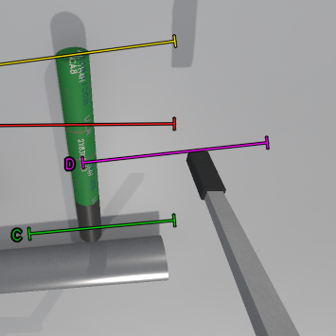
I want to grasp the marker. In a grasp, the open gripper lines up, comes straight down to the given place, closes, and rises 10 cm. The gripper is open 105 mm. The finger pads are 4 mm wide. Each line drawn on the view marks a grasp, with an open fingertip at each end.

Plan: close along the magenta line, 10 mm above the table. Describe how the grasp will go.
A finger hits the marker on the way in.
